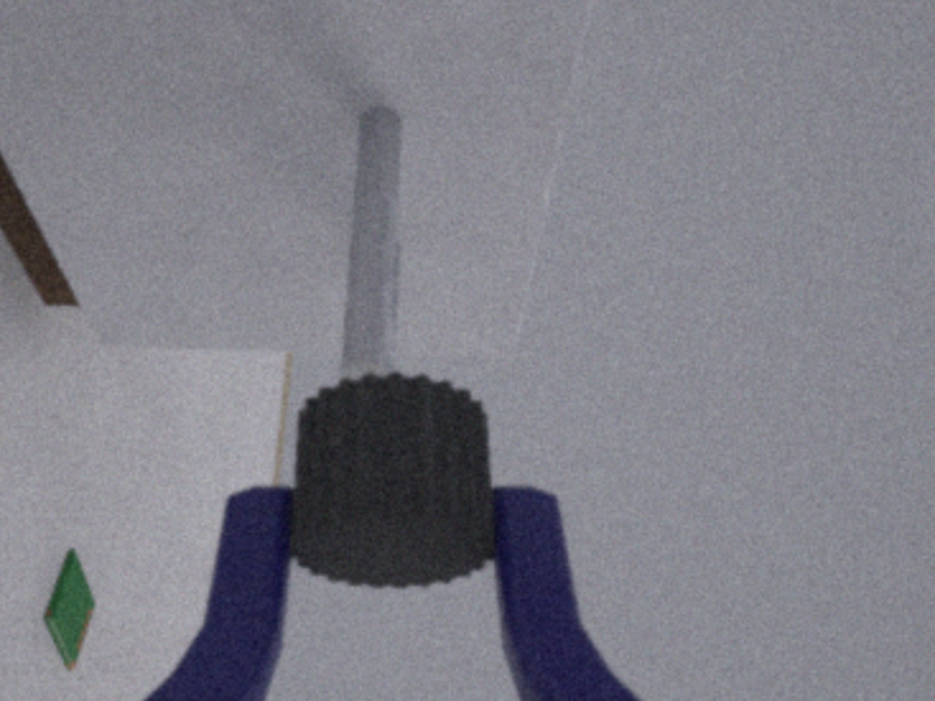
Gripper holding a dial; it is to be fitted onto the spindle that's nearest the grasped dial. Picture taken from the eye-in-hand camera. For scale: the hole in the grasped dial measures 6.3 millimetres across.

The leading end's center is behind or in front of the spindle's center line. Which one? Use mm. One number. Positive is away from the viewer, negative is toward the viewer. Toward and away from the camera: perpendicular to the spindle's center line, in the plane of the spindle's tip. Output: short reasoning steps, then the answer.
Leading end at (392, 422), spindle at (364, 375)
Gap along the axis ≈ 8.7 mm
Pushed straight on, it lands at (395, 355)
Its miss has a component of 21.7 px toward the viewer
Scale that way ≈ 4.57 px/mm
Offset = 21.7 / 4.57 = 4.7 mm
Final answer: -4.7

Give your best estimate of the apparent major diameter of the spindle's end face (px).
50

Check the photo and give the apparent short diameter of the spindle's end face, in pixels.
26

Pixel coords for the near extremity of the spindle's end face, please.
(365, 362)

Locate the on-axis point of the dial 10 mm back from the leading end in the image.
(392, 505)

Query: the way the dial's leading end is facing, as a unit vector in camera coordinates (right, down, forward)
[0.00, -0.89, 0.46]

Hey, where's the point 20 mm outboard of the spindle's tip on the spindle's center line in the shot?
(355, 531)

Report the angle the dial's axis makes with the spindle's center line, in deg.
2
